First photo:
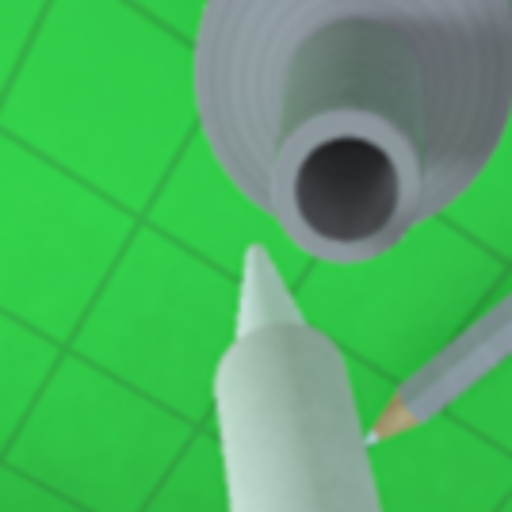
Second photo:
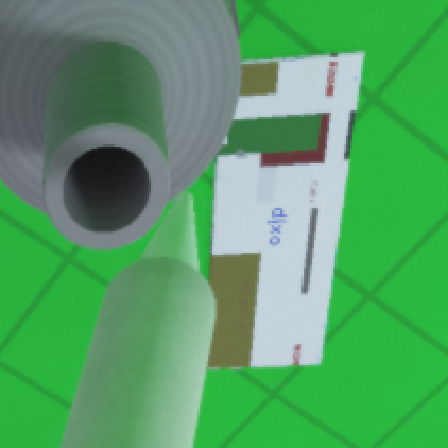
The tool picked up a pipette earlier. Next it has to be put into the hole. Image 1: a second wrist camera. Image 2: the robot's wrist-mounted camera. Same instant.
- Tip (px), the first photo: (256, 253)
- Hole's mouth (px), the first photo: (346, 190)
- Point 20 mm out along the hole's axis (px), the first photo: (340, 274)
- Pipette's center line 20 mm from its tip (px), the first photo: (273, 343)
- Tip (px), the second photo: (184, 198)
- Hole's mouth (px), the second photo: (106, 190)
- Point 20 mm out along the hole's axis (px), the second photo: (108, 264)
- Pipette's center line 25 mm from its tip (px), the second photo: (161, 297)
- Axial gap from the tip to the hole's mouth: 8.9 mm
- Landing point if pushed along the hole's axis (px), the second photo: (181, 167)
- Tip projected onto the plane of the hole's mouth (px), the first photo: (261, 217)
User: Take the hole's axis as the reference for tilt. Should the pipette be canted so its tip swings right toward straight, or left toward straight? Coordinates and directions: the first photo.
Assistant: Right
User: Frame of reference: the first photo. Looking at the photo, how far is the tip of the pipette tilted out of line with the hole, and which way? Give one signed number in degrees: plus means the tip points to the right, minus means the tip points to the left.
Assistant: -9°
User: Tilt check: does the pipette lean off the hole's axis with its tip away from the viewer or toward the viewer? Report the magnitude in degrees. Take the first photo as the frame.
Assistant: 1° away
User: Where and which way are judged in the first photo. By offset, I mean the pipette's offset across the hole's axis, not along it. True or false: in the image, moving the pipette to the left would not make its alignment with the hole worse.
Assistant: False
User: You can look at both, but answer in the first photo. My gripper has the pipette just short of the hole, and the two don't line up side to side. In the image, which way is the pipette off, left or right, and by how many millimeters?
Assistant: Left, 9.2 mm
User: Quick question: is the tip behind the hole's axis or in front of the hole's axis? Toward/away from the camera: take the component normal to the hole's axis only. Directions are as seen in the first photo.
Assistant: Behind
